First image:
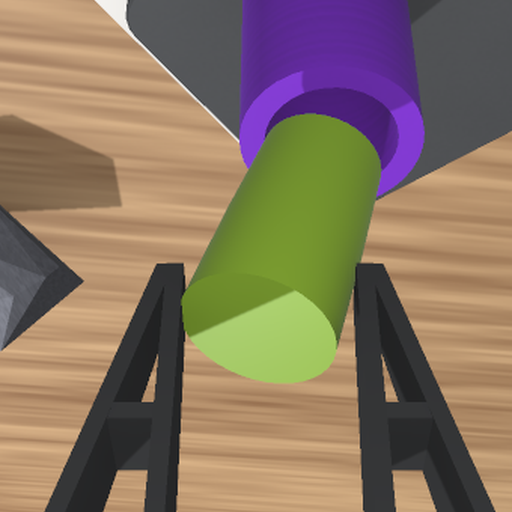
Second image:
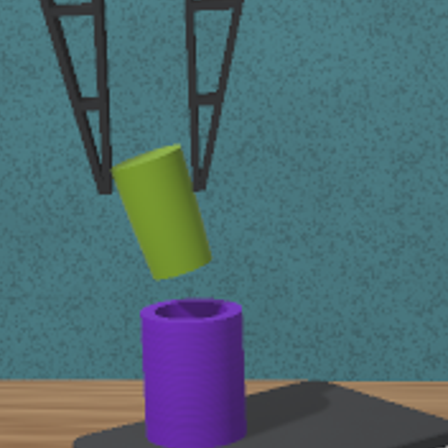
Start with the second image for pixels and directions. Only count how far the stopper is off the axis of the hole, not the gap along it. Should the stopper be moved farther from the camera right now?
No
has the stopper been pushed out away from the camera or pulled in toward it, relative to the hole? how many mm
pushed out away from the camera, 5 mm
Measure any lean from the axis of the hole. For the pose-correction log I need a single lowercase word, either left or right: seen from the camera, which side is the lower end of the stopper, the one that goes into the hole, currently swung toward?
right
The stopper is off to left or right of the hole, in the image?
Left
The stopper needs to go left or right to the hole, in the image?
Right
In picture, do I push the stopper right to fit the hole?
Yes
